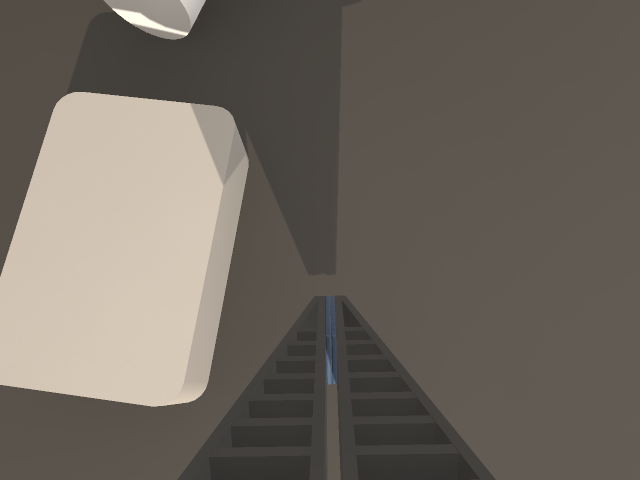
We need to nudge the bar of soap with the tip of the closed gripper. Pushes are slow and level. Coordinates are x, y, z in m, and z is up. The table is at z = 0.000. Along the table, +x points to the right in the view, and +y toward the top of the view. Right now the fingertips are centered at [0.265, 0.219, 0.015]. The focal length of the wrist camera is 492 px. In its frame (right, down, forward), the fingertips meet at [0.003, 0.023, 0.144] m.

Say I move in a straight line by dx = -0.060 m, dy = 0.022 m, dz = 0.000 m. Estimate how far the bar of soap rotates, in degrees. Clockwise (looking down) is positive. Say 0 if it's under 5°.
0
